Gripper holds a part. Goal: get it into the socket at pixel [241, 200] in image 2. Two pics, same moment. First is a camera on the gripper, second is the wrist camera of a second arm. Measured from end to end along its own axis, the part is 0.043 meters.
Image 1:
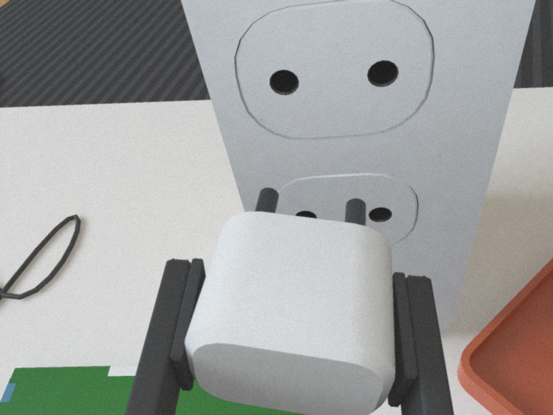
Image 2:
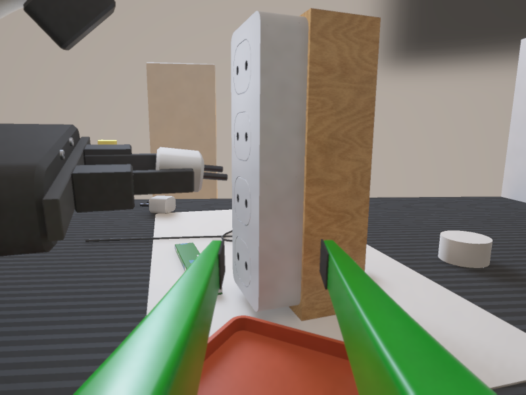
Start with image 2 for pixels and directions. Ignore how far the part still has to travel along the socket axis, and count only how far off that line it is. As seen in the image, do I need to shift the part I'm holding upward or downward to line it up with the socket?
downward
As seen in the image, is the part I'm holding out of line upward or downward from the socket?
upward
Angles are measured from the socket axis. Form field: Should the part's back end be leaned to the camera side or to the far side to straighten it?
The back end should be leaned 3° to the camera side.
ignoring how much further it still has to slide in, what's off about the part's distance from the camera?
it's too far
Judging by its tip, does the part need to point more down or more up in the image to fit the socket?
up
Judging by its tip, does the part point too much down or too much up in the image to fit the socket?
down
